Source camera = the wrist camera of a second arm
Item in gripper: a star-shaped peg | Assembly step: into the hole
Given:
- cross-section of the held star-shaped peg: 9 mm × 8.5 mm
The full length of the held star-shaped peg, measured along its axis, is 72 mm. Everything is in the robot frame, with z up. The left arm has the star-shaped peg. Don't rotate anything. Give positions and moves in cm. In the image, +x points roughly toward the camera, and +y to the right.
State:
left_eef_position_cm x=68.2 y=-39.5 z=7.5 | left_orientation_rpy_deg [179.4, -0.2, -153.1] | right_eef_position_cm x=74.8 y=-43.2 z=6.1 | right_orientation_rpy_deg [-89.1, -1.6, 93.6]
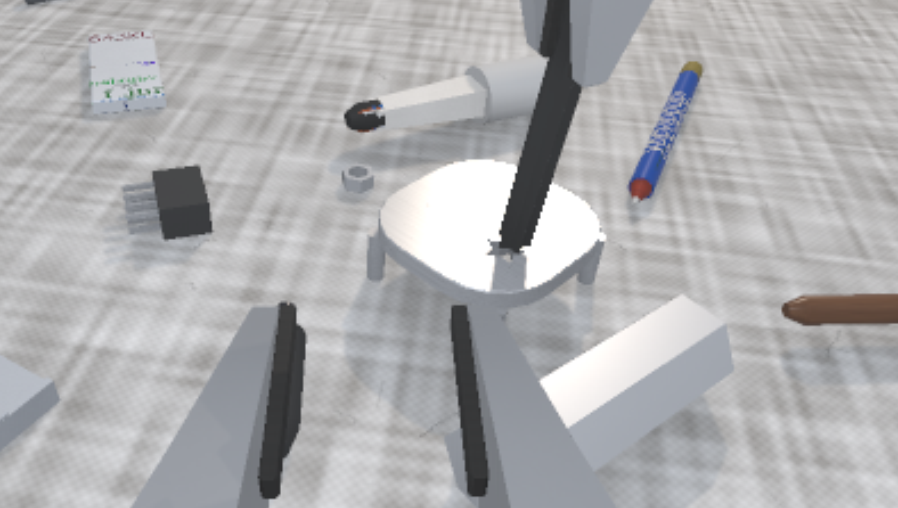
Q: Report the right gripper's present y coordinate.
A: -43.2 cm

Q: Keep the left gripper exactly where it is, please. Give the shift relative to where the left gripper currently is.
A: x=0.0 y=0.0 z=0.0

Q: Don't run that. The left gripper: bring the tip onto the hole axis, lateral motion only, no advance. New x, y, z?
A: x=68.2 y=-39.7 z=7.5

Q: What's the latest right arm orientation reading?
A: [-89.1, -1.6, 93.6]
